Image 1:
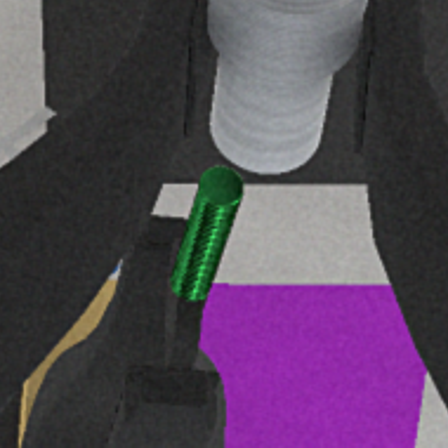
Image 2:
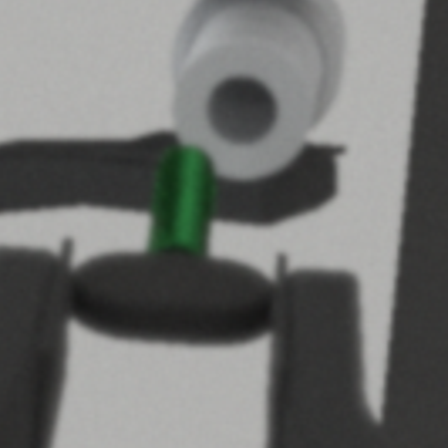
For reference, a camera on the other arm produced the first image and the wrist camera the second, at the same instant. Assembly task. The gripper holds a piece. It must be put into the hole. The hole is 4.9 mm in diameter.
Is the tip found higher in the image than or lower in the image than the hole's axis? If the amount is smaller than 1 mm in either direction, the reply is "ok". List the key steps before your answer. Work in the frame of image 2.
Tip at x=186, y=170, hole at x=241, y=110
Gap along the axis ≈ 4.6 mm
Pushed straight in, it lands at x=193, y=153
Its miss has a component of 44.9 px down in the image
Scale that way ≈ 14.37 px/mm
Offset = 44.9 / 14.37 = 3.1 mm
Answer: lower

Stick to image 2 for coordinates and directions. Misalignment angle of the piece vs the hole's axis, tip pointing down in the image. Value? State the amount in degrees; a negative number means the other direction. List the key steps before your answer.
Tip at x=186, y=170
20 mm back along its center line: x=173, y=285
If it were straight, that would be at x=154, y=256
The difference has a component of 28.3 px down in the image
At about 16.3 px/mm, that's 28.3 / 16.3 = 1.7 mm
Its tail end leans asin(1.7 / 20) = 5° that way, so its tip points up in the image
Answer: -5

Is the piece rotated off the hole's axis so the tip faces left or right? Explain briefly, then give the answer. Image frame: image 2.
Tip at x=186, y=170
20 mm back along its center line: x=173, y=285
If it were straight, that would be at x=154, y=256
The difference has a component of 18.9 px right
At about 16.84 px/mm, that's 18.9 / 16.84 = 1.1 mm
Its tail end leans asin(1.1 / 20) = 3° that way, so its tip points left
Answer: left
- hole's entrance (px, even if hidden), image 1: x=265, y=126
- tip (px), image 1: x=222, y=185
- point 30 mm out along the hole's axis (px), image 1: x=235, y=308
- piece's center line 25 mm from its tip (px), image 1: x=179, y=318
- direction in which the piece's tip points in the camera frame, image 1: [0.16, -0.67, -0.72]
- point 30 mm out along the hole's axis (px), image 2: x=202, y=232
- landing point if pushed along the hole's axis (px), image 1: x=226, y=154
